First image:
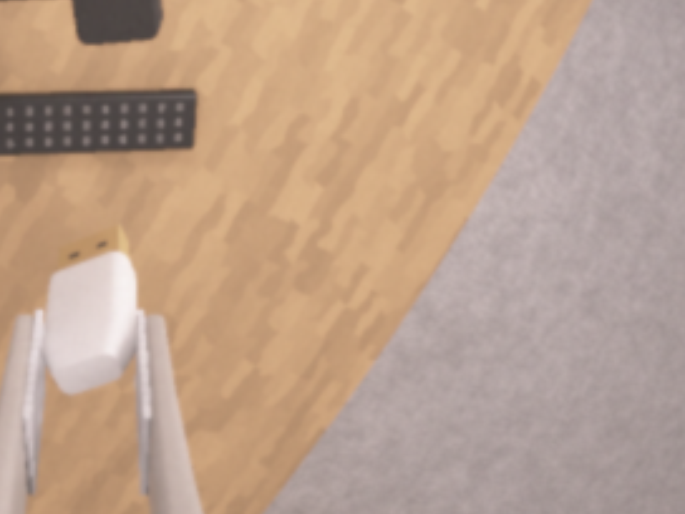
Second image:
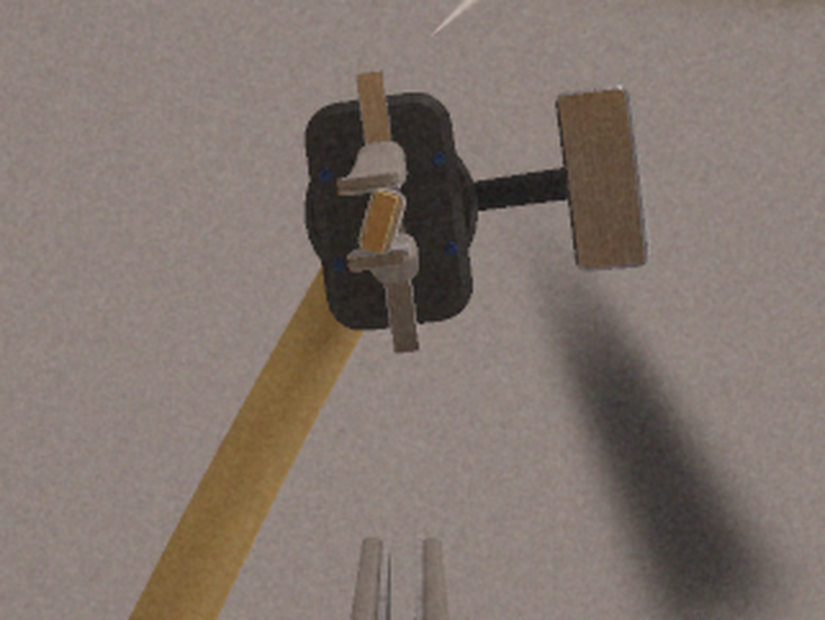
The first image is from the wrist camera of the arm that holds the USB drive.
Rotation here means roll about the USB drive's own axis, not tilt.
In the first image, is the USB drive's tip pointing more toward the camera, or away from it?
away

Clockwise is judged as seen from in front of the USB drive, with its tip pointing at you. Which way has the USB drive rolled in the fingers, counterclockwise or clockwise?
clockwise
